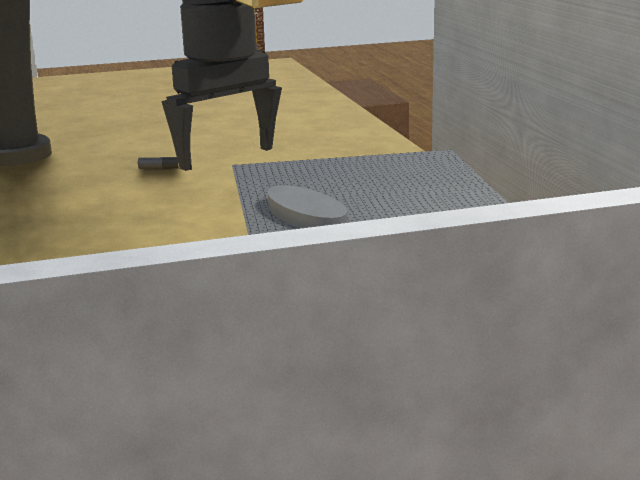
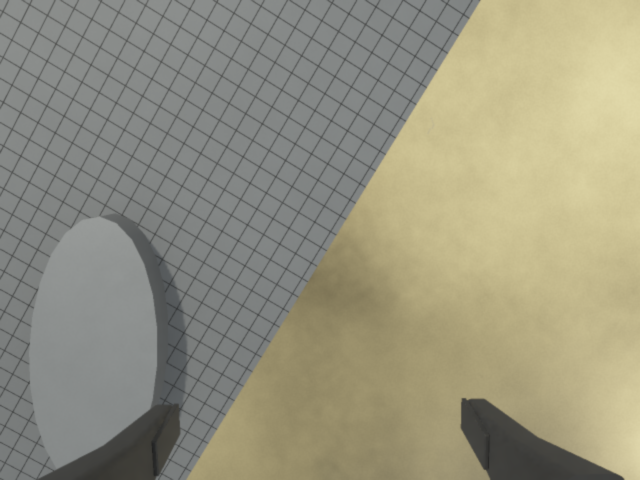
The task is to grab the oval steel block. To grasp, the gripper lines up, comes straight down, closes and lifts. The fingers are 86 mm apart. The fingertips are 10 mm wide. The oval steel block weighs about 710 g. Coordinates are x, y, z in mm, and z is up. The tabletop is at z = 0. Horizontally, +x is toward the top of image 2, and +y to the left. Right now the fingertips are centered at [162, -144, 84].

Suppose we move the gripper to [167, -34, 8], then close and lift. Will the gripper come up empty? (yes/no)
no
